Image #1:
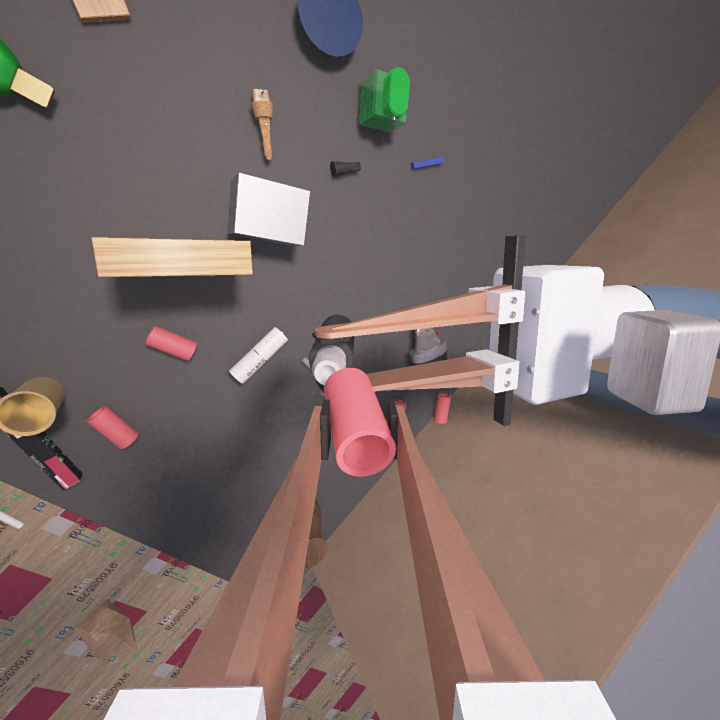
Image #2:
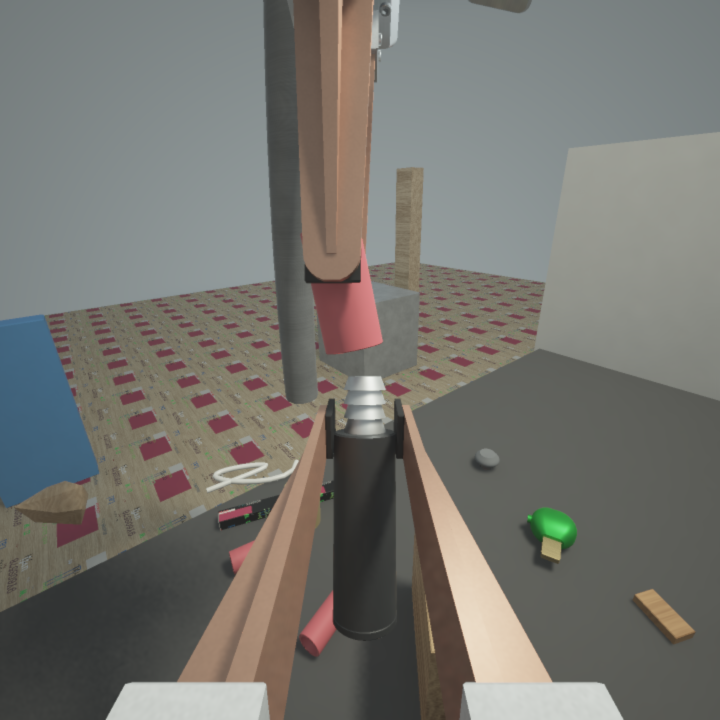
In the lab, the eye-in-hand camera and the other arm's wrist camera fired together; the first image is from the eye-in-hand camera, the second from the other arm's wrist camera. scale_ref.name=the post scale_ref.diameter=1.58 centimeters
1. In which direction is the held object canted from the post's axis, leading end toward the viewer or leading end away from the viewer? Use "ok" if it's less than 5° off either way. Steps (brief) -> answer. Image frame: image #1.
Leading end at (347, 387)
30 mm back along its center line: (360, 431)
If it were straight, that would be at (344, 418)
The difference has a component of 12.1 px away from the viewer
At about 2.5 px/mm, that's 12.1 / 2.5 = 4.8 mm
Its back end leans asin(4.8 / 30) = 9° that way, so its leading end points toward the viewer
Answer: Toward
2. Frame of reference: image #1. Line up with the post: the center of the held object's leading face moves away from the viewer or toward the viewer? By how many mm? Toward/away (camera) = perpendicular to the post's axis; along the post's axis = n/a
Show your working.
Image #1: leading end at (347, 387), post at (327, 373)
Image #2: leading end at (354, 348), post at (364, 376)
Let g be the gap along the axis, d the offset away from image #1's camera, and s the offset to the right in image #1
s ≈ 9.7 mm
In image #1 it looks 4.3 mm out along the axis: 0.34 g + 0.94 d - 0.08 s = 4.3
In image #2 it looks 10.1 mm out along the axis: 1.0 g = 10.1
Solving: g = 10.1 mm, d = 1.7 mm
Answer: Toward, 1.7 mm
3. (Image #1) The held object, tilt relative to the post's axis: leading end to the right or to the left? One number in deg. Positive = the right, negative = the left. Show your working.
Leading end at (347, 387)
30 mm back along its center line: (360, 431)
If it were straight, that would be at (344, 418)
The difference has a component of 17.5 px to the right
At about 2.75 px/mm, that's 17.5 / 2.75 = 6.4 mm
Its back end leans asin(6.4 / 30) = 12° that way, so its leading end points to the left
Answer: -12
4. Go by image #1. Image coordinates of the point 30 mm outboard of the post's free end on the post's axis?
(321, 399)
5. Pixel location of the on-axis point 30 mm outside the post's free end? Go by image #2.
(364, 298)
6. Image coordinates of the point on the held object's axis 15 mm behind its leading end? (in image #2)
(345, 306)
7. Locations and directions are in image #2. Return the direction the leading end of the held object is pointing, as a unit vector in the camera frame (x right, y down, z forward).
[0.20, 0.97, 0.11]
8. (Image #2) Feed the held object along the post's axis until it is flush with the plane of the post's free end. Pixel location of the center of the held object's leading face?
(354, 376)
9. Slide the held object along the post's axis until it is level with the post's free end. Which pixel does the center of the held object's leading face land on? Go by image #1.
(347, 379)
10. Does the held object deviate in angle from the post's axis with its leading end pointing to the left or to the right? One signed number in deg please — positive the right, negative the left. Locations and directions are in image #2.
+12
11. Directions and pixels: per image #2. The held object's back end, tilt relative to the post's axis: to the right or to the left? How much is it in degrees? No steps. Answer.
Left, 12°
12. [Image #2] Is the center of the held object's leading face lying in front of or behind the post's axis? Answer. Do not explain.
In front
